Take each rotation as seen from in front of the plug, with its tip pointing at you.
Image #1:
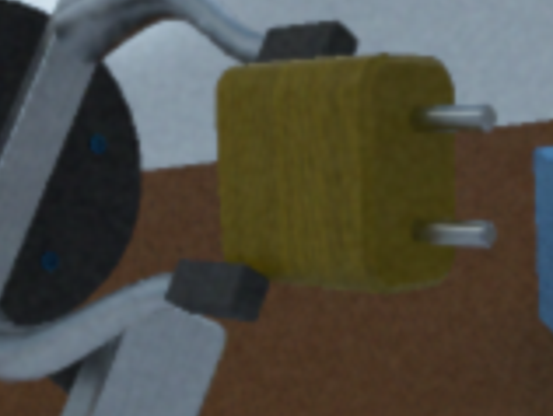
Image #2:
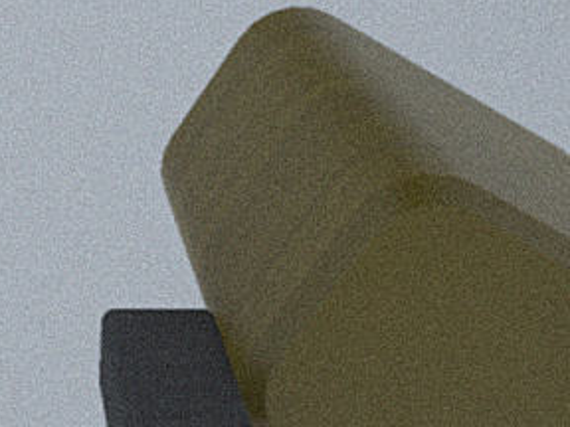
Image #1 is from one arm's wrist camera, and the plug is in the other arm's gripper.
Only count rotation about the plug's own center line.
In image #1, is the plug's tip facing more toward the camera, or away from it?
toward

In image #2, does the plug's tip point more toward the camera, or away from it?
away

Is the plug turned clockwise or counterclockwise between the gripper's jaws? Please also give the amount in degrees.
counterclockwise, 30.6°

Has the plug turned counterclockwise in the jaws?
yes
